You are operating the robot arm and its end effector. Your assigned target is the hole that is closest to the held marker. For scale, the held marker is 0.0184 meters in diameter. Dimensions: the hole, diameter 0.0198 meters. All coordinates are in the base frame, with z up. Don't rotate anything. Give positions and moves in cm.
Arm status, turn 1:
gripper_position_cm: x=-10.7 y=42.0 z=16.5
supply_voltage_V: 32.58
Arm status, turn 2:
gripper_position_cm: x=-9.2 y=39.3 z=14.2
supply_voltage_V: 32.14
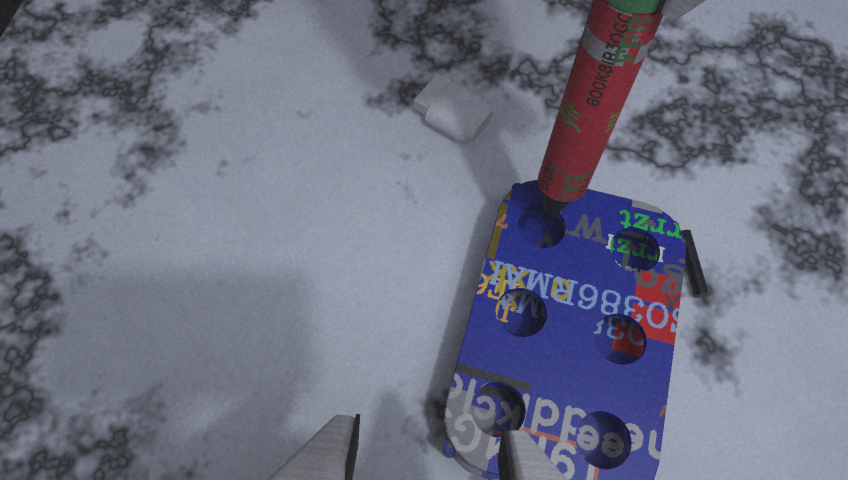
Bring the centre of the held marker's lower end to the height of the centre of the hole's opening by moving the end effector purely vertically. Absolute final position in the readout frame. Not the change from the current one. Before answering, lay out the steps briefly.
Now at x=-9.2 y=39.3 z=14.2
Move by x=0.0 y=0.0 z=-0.2
x: -9.2 + 0.0 = -9.2
y: 39.3 + 0.0 = 39.3
z: 14.2 - 0.2 = 14.0
Answer: x=-9.2 y=39.3 z=14.0

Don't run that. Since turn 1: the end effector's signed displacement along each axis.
x=1.5 y=-2.7 z=-2.3

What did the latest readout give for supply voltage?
32.14 V
